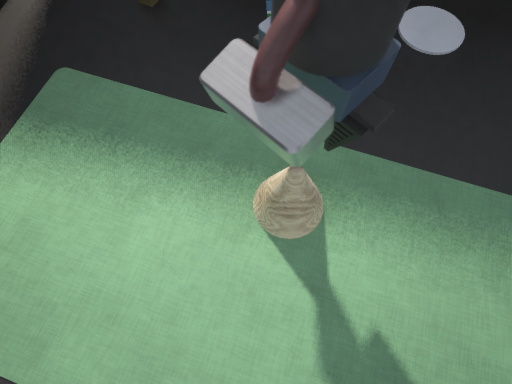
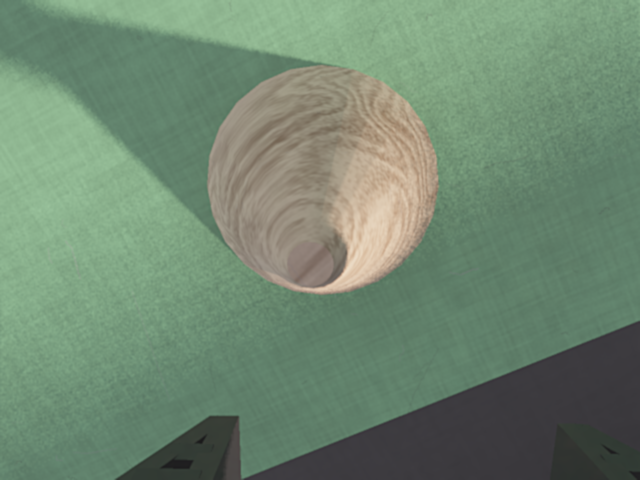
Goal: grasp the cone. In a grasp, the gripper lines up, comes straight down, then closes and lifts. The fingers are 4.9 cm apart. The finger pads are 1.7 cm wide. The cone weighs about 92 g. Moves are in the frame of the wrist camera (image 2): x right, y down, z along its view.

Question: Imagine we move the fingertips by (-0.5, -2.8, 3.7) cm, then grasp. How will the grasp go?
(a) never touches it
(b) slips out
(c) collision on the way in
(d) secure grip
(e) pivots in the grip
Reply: d

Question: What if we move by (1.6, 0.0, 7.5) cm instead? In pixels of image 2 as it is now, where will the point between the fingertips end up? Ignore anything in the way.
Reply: (416, 362)

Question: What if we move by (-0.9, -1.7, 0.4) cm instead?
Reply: (334, 355)

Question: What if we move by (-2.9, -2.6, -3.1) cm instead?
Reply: (156, 337)
